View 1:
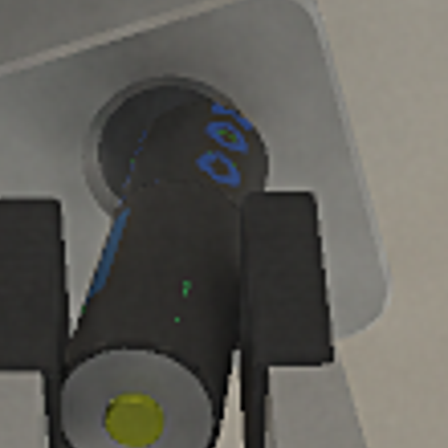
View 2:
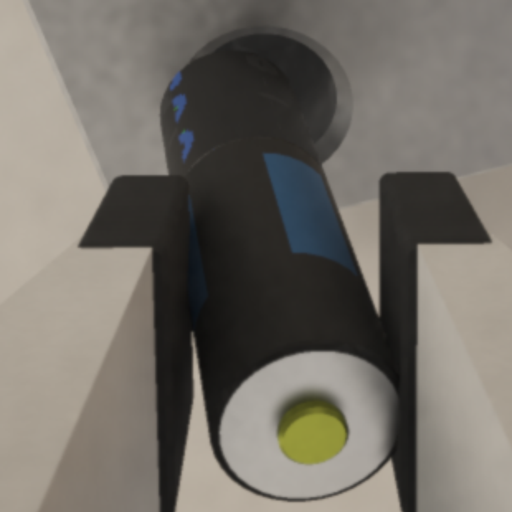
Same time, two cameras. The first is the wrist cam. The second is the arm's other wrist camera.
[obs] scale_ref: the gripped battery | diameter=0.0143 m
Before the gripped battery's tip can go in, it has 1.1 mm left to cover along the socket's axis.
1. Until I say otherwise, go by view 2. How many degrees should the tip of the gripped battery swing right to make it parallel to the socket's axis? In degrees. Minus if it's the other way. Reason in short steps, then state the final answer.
Tip at (228, 111)
50 mm back along its center line: (311, 426)
If it were straight, that would be at (206, 454)
The difference has a component of 103.4 px right
At about 14.24 px/mm, that's 103.4 / 14.24 = 7.3 mm
Its back end leans asin(7.3 / 50) = 8° that way, so its tip points left
Final answer: +8

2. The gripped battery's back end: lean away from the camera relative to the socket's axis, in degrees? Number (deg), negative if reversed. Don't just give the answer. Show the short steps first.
If it were straight, the gripped battery would be seen about 29° from end-on
It's seen about 27° from end-on
Its back end leans 29 - 27 = 2° towards the camera, so its tip points away from the camera
Final answer: -2
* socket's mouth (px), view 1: (168, 158)
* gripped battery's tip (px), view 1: (203, 162)
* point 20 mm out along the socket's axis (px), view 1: (172, 236)
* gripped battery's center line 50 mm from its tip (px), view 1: (135, 416)
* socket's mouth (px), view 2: (263, 106)
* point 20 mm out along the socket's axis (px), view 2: (262, 211)
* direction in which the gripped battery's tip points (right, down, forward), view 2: [-0.14, -0.42, 0.90]
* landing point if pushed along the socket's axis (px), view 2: (228, 106)
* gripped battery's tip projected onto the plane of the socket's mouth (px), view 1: (202, 158)
